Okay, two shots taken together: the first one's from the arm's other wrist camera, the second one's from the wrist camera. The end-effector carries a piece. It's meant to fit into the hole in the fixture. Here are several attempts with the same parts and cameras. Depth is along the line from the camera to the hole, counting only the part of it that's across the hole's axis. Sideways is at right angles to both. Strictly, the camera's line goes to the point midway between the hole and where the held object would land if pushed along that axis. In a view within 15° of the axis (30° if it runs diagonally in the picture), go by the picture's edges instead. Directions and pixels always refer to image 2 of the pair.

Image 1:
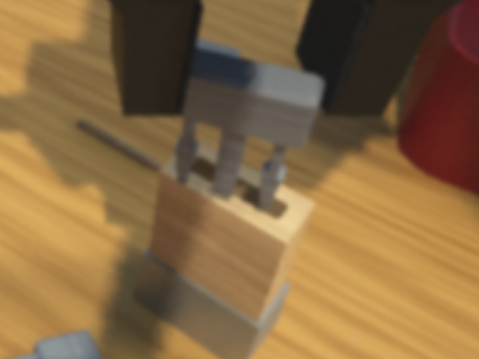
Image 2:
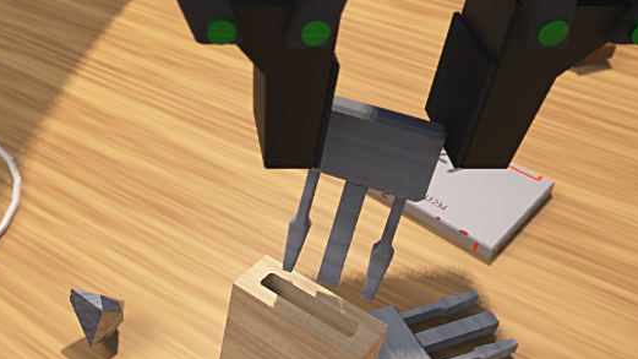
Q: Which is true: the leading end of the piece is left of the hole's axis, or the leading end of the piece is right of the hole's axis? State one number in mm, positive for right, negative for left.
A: 3
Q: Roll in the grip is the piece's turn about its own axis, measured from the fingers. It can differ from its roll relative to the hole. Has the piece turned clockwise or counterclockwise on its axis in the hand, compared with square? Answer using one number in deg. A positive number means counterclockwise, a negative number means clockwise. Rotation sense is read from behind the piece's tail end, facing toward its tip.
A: -25
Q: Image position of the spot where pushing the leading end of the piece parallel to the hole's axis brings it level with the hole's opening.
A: (324, 294)
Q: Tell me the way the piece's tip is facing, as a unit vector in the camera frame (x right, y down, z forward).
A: [-0.14, 0.89, 0.44]
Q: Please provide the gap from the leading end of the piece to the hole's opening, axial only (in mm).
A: 4 mm

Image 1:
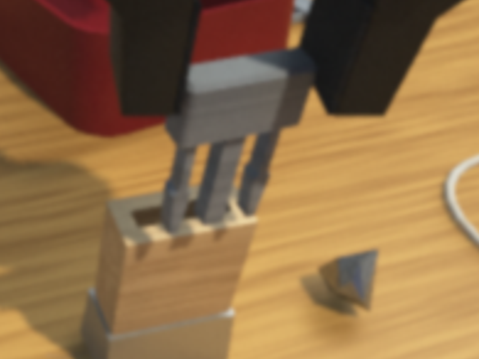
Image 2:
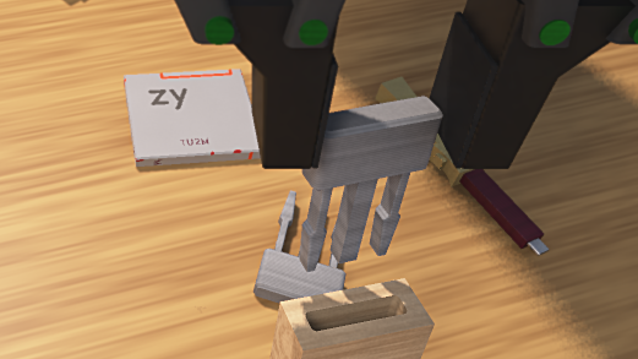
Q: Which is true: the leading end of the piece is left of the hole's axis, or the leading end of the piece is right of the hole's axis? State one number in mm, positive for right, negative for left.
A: -6
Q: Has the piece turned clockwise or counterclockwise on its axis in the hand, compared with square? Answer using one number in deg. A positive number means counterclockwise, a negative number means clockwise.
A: 15
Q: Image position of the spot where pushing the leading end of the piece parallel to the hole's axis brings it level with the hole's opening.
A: (336, 280)
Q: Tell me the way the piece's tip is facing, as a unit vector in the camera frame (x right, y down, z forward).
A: [0.00, 0.78, 0.63]
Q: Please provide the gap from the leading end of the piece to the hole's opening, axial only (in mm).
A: 9 mm

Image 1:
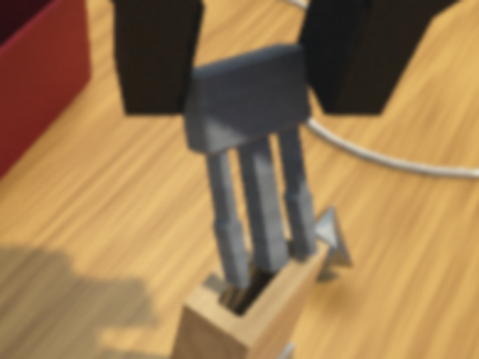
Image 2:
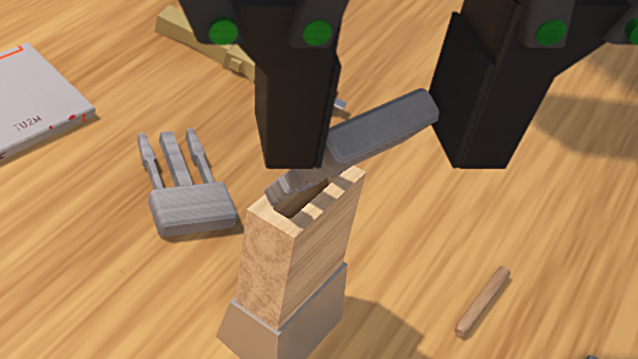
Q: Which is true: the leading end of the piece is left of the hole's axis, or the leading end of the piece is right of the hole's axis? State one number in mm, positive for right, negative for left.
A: -2
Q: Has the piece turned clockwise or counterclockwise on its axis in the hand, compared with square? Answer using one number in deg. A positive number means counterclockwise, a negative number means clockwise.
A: 26
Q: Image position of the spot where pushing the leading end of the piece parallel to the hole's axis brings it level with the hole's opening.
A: (300, 189)
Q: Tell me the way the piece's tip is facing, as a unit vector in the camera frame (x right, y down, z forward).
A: [-0.20, 0.33, 0.92]
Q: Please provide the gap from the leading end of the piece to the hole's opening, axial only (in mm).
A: 2 mm

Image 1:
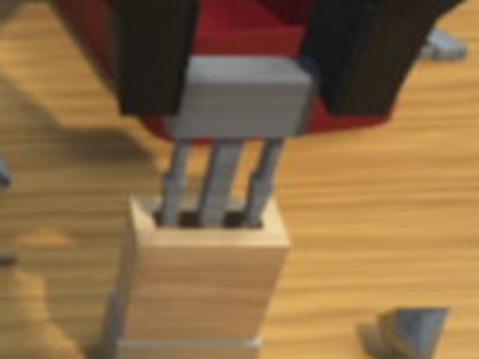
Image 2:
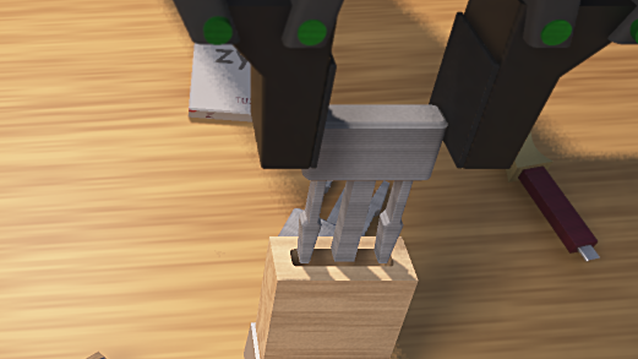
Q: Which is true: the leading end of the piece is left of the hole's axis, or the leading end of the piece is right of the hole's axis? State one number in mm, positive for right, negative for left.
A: 0
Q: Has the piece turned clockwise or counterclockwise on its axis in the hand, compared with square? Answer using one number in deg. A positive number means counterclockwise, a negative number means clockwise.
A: 0
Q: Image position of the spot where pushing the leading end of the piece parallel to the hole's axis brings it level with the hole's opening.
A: (341, 257)
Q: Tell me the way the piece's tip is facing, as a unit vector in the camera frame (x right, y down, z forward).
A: [0.00, 0.77, 0.63]
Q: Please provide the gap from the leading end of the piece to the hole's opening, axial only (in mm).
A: 1 mm
